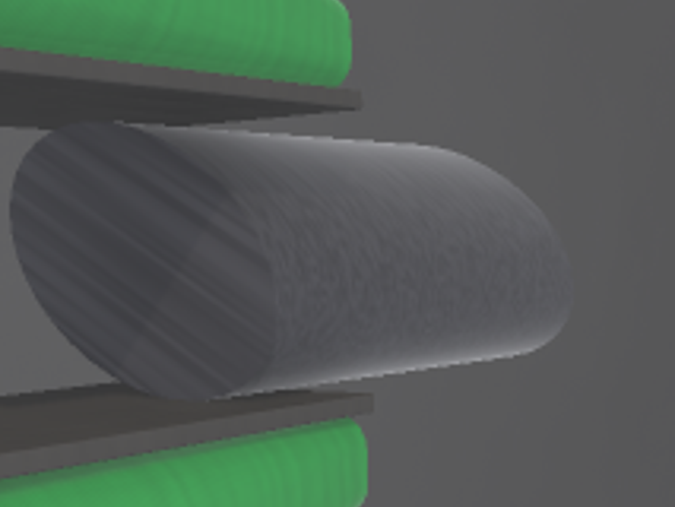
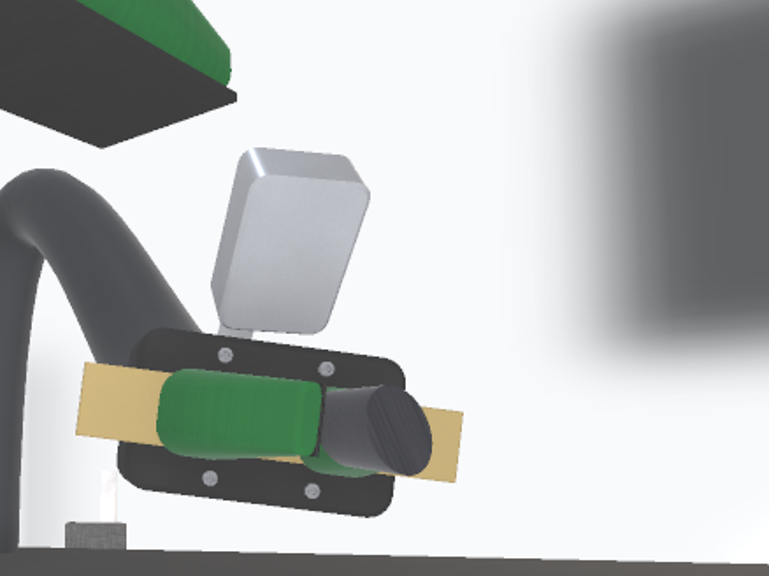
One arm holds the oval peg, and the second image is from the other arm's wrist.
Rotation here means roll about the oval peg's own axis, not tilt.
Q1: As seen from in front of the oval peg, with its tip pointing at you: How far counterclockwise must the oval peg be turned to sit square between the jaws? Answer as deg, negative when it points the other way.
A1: -30
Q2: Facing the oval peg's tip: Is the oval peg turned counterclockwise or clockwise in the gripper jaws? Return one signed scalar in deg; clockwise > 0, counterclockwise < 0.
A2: -30
